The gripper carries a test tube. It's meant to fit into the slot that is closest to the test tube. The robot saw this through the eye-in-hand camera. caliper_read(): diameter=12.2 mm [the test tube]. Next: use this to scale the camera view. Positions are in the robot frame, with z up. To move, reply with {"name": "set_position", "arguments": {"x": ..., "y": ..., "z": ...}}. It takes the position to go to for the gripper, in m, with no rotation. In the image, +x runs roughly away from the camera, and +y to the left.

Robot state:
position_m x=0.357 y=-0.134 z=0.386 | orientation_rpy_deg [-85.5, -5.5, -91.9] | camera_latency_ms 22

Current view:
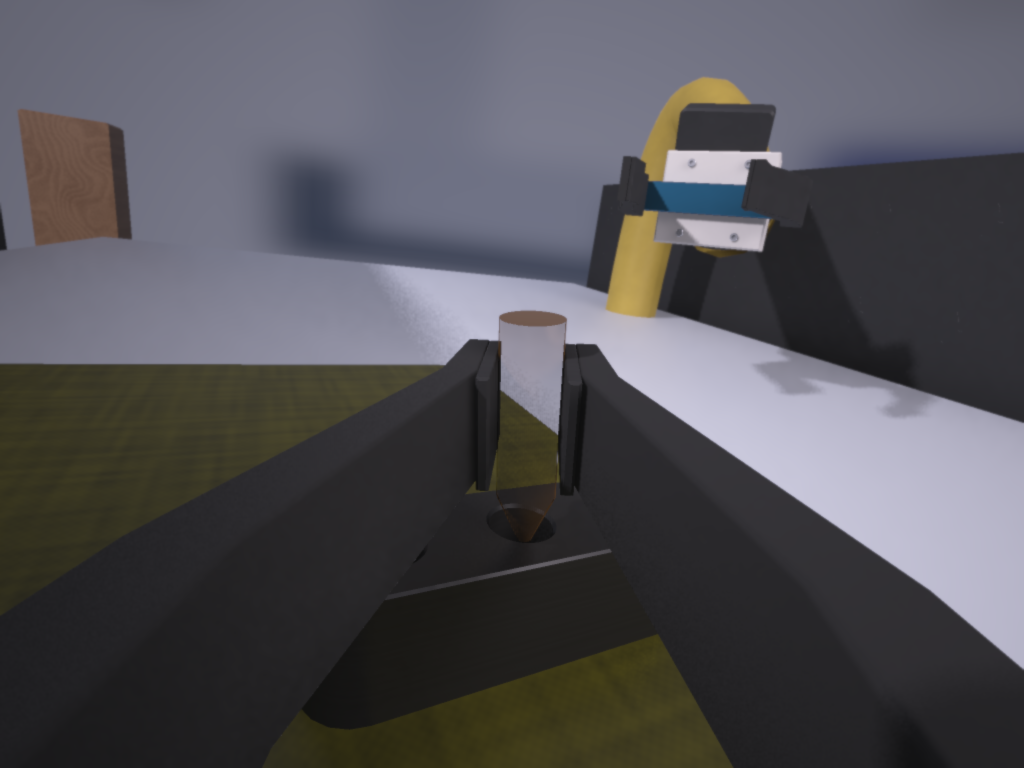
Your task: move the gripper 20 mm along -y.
{"name": "set_position", "arguments": {"x": 0.357, "y": -0.154, "z": 0.386}}

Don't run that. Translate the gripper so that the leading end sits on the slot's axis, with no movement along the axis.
{"name": "set_position", "arguments": {"x": 0.363, "y": -0.133, "z": 0.386}}

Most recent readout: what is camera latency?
22 ms
